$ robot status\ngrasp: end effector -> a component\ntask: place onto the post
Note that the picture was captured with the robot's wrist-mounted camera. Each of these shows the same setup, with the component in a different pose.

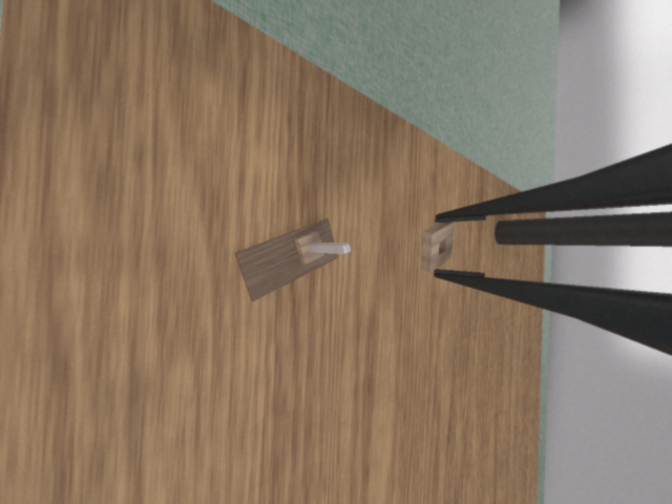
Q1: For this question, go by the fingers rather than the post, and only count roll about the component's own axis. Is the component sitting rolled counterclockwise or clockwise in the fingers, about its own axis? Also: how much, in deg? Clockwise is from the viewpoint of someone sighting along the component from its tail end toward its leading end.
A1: 21° counterclockwise
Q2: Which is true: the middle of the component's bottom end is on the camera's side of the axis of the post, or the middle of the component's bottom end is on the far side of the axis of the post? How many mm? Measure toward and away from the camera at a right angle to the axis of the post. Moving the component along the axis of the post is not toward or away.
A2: 2.2 mm to the camera's side
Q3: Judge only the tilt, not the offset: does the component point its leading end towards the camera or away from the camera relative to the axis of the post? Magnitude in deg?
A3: 2° towards
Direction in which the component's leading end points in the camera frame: [-0.66, -0.25, 0.71]

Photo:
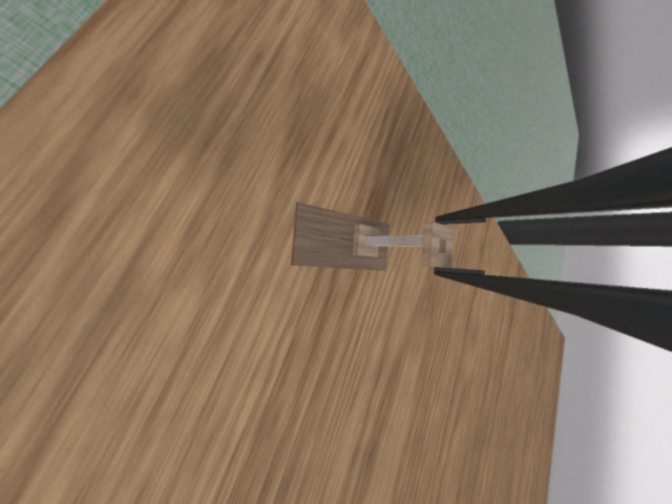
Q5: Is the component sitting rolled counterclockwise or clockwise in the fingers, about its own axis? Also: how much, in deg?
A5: 4° clockwise
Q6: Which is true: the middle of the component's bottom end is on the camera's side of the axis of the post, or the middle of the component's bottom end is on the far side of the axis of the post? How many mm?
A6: 15.4 mm to the camera's side
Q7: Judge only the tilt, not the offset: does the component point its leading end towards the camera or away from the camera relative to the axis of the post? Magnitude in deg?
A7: 0°
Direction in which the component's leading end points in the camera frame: [-0.66, -0.02, 0.75]

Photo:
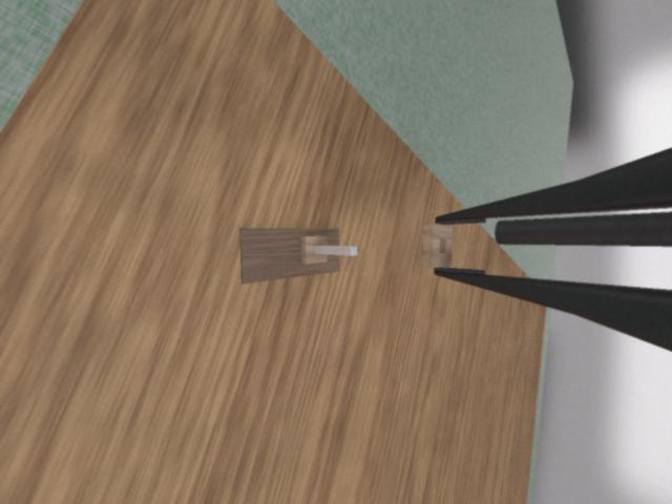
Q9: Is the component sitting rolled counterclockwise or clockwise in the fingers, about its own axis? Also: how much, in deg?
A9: 0°
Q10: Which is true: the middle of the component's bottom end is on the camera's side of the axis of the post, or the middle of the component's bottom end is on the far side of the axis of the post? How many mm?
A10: 0.4 mm to the camera's side
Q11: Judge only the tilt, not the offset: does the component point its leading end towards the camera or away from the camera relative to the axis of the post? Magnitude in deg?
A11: 2° towards
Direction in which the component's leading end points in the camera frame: [-0.68, -0.02, 0.73]

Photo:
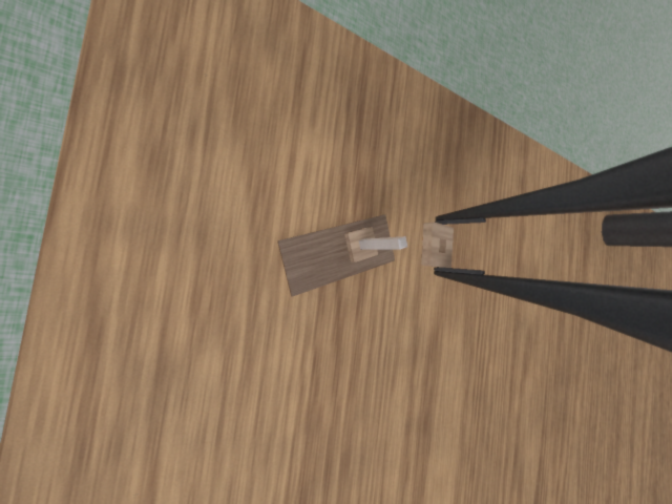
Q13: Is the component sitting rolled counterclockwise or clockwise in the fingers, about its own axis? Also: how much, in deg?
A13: 4° clockwise
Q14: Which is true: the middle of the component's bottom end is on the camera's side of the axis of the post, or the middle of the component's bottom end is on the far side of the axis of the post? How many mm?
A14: 1.5 mm to the far side
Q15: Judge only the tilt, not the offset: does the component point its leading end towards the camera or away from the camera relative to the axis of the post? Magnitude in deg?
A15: 14° towards
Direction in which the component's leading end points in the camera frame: [-0.66, -0.02, 0.75]

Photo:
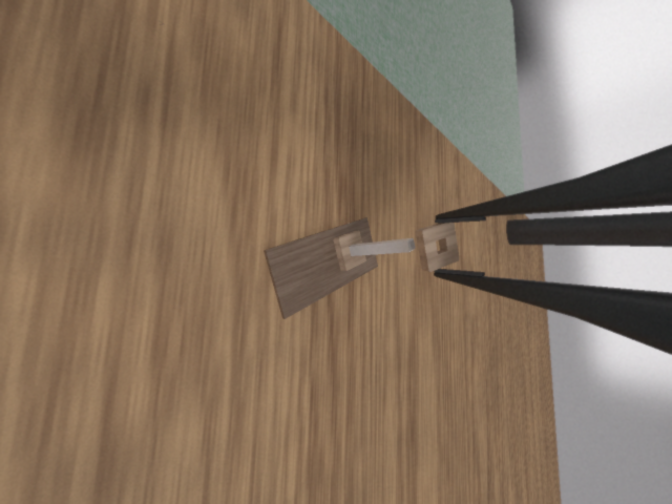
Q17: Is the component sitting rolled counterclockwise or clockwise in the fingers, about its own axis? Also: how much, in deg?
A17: 16° counterclockwise
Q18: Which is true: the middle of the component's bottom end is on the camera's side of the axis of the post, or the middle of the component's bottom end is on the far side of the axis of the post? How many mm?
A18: 3.5 mm to the far side
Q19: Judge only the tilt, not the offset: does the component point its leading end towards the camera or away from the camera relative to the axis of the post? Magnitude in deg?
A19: 21° away
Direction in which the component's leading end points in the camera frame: [-0.42, -0.05, 0.91]

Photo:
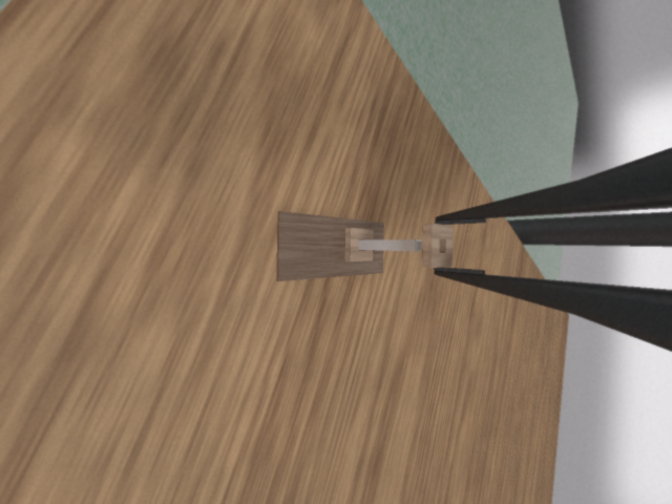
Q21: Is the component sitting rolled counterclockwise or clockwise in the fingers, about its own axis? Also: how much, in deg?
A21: 0°
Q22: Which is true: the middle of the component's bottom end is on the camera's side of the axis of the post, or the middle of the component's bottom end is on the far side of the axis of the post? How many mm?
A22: 0.0 mm
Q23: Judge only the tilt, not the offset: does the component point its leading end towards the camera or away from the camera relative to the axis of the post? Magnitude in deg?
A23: 0°
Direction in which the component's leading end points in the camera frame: [-0.66, -0.02, 0.75]

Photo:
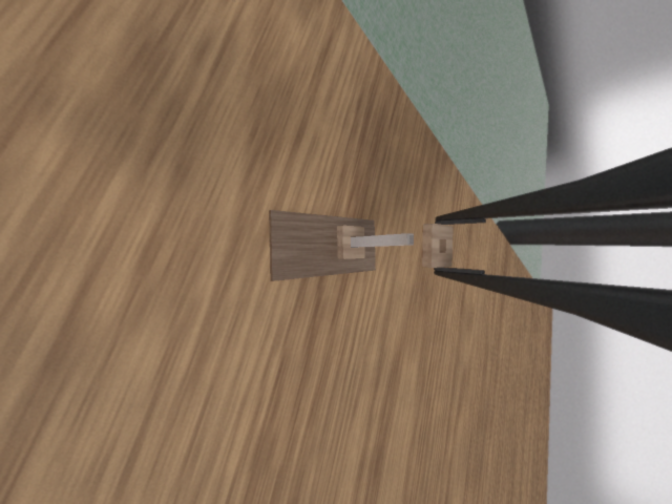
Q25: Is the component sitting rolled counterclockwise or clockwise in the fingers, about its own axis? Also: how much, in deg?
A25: 0°
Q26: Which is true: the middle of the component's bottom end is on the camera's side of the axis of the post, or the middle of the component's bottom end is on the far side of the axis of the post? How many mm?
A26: 1.2 mm to the far side
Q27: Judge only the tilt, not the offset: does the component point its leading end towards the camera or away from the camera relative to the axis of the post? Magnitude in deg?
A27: 3° away
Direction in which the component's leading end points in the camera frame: [-0.66, -0.02, 0.75]

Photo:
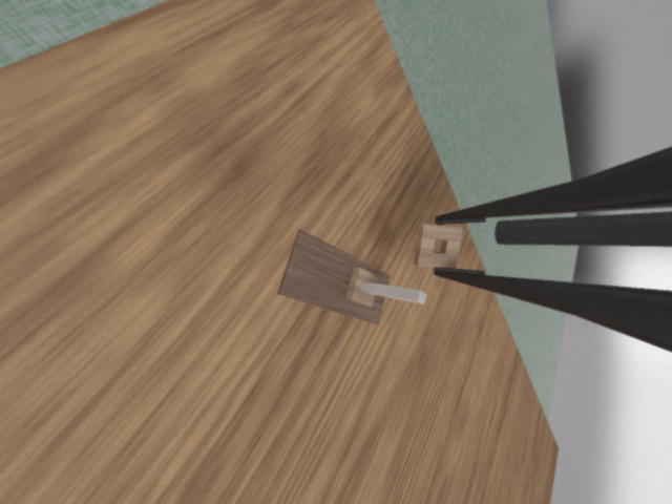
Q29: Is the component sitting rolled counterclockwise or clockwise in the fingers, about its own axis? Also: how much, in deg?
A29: 3° clockwise
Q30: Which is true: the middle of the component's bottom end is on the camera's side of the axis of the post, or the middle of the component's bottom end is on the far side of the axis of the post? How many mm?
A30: 5.1 mm to the camera's side
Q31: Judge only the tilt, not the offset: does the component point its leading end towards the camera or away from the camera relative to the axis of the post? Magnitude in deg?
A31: 30° away
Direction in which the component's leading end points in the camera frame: [-0.18, -0.18, 0.97]
